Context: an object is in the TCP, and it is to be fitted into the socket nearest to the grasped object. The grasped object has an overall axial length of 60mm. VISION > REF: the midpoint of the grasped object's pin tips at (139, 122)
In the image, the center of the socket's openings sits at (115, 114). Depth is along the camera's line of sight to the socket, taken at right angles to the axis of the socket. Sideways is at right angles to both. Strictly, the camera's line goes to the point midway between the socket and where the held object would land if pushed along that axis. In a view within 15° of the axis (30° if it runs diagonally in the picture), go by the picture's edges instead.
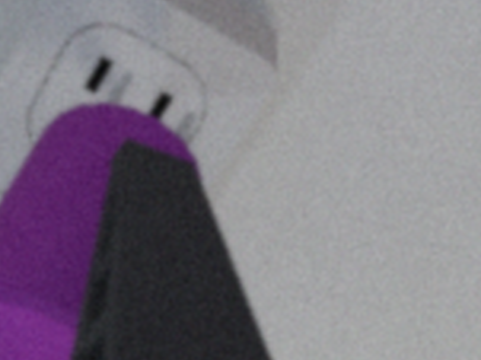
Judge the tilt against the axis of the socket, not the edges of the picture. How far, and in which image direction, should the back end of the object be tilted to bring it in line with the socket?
1.6° to the right

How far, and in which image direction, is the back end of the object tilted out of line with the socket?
1.6° to the left

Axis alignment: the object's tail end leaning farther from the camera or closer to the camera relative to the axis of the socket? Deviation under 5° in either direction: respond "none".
Farther

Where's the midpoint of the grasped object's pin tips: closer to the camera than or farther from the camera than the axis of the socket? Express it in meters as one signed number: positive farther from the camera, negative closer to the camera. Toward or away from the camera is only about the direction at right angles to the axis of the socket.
-0.004
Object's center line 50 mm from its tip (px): (43, 326)
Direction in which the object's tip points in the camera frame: [0.24, -0.44, 0.86]
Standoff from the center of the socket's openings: 0.009 m
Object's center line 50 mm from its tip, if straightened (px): (83, 262)
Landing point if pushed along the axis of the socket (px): (146, 106)
